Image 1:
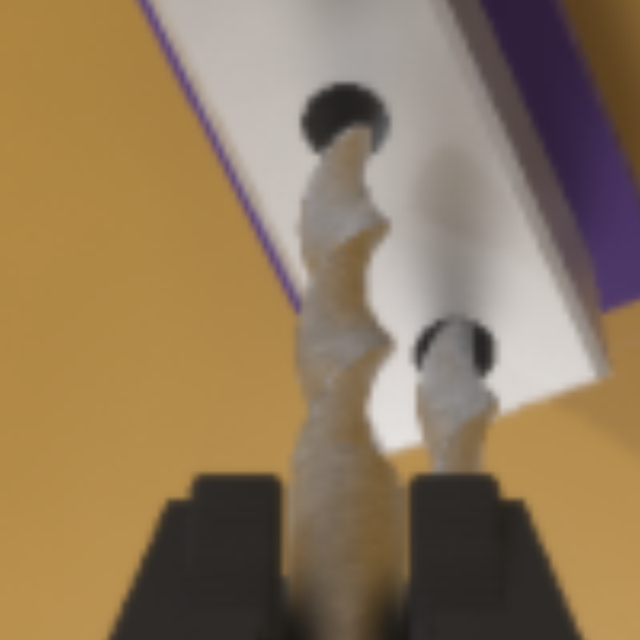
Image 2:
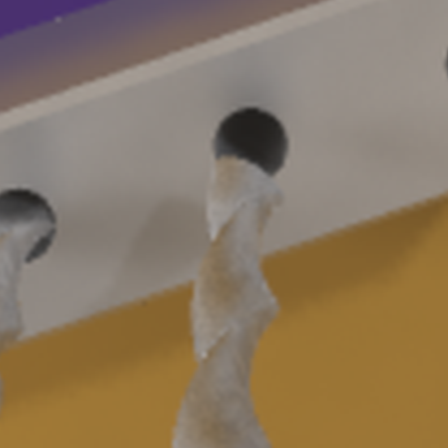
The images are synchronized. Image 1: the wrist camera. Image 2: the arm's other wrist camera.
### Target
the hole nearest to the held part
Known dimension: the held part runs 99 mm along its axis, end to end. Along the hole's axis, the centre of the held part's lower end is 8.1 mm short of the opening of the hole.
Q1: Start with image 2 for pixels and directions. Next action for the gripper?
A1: It's lined up and straight, so guide it straight in.

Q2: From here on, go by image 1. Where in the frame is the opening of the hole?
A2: (345, 123)

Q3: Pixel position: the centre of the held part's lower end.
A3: (345, 160)

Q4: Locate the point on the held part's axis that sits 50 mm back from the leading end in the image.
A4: (345, 452)

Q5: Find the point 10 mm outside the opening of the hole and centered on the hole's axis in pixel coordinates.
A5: (345, 169)

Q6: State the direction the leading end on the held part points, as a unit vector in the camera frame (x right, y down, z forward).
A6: [0.00, -0.50, 0.87]

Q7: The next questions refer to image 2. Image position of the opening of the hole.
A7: (250, 145)

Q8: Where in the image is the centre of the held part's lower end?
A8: (247, 180)

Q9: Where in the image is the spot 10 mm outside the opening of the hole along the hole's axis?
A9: (246, 189)

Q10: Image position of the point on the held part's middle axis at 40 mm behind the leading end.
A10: (225, 415)

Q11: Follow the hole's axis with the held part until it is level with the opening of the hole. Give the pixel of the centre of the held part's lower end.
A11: (250, 145)

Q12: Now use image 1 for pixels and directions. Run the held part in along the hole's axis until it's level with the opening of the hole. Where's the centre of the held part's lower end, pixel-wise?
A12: (345, 123)
